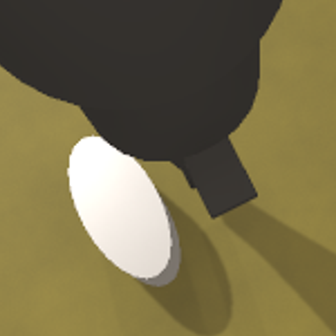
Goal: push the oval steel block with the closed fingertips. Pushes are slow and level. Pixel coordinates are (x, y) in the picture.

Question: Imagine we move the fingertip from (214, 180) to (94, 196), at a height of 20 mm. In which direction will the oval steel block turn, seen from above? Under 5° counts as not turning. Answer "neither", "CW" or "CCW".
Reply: CCW
